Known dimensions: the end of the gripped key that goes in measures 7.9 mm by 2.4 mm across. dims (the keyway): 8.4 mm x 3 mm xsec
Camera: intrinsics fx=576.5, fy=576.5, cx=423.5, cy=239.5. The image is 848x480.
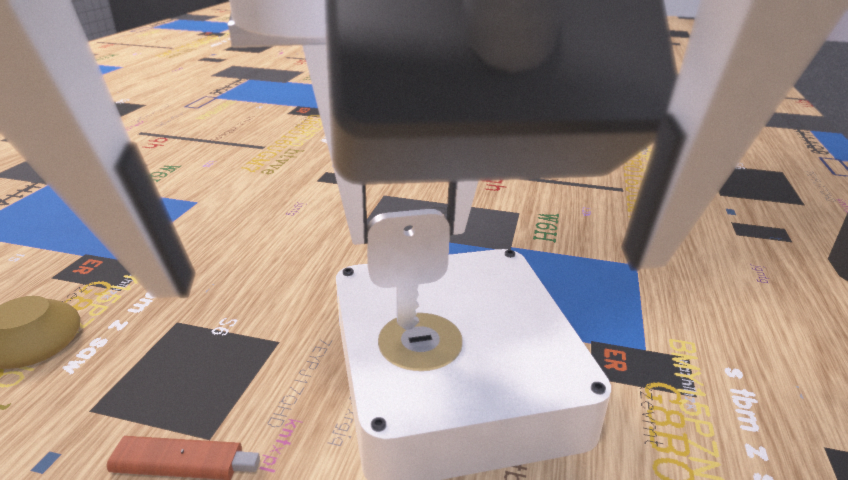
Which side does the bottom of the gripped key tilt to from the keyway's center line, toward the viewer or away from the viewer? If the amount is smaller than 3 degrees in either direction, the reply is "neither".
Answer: neither
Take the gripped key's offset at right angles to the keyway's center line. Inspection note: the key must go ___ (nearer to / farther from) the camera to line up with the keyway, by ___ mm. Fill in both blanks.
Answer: Nearer to, 2.7 mm
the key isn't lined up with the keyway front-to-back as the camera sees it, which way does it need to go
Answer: forward, toward the camera
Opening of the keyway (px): (420, 338)
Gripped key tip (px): (408, 327)
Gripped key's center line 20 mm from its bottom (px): (408, 281)
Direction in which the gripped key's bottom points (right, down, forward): [-0.01, 0.86, 0.51]
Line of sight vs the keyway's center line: 49 degrees
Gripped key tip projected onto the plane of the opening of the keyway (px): (408, 333)
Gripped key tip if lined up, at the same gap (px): (420, 332)
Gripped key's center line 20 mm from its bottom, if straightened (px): (408, 281)
